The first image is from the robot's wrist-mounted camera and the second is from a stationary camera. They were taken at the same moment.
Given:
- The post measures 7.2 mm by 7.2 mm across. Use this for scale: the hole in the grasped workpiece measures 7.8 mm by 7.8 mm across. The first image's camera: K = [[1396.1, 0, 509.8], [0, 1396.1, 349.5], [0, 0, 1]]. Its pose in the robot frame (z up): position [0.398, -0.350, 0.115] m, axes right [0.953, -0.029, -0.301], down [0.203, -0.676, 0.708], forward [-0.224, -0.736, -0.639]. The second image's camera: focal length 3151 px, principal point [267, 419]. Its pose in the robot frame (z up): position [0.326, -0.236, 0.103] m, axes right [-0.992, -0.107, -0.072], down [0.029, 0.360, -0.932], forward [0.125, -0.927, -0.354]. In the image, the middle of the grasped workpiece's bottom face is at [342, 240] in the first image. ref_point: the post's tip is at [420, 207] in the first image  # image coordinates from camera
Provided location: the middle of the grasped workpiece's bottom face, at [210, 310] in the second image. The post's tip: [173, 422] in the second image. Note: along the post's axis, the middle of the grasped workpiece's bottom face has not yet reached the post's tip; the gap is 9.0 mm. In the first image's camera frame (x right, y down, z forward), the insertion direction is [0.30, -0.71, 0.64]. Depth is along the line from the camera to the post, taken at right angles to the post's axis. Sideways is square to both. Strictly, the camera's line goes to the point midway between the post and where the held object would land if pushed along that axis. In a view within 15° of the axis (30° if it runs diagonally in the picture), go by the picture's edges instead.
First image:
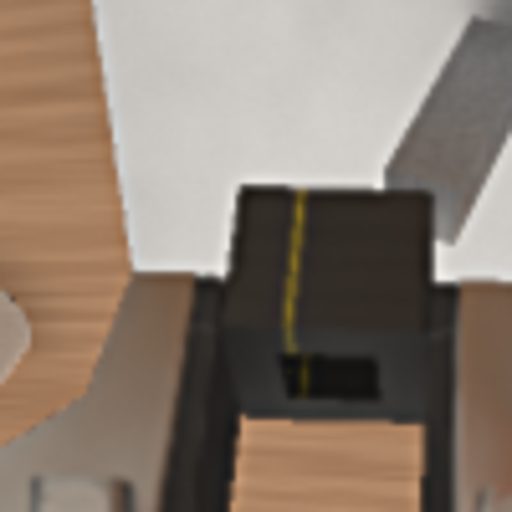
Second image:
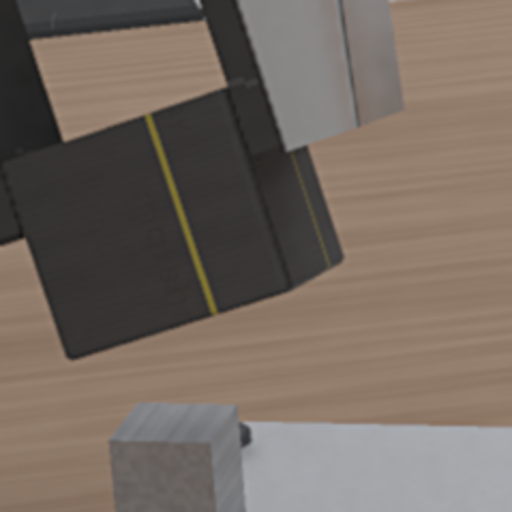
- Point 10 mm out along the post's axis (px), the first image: [381, 281]
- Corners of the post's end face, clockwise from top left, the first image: [385, 167], [460, 190], [454, 246], [382, 224]
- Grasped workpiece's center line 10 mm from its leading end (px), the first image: [333, 340]
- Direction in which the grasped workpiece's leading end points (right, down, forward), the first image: [0.01, -0.87, 0.49]
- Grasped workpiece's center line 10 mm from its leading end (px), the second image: [161, 167]
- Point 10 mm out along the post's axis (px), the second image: [161, 283]
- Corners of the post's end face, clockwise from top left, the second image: [138, 402], [237, 404], [210, 442], [108, 440]
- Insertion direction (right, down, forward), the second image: [0.07, 0.93, 0.35]
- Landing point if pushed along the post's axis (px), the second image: [220, 437]
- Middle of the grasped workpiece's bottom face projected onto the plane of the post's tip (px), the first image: [380, 174]

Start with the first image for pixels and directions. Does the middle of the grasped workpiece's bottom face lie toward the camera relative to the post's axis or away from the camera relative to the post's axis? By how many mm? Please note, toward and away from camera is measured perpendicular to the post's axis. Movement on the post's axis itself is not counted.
Toward, 1.2 mm

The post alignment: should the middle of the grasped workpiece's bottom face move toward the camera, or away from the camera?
Away

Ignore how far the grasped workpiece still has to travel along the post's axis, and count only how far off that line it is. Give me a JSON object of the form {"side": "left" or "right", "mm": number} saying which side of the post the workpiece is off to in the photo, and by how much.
{"side": "left", "mm": 4.6}

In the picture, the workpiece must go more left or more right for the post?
More right

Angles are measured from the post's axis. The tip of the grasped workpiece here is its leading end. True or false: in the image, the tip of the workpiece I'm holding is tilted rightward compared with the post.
False

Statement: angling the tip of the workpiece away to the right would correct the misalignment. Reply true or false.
true

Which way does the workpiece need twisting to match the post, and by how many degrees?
Clockwise, 2°
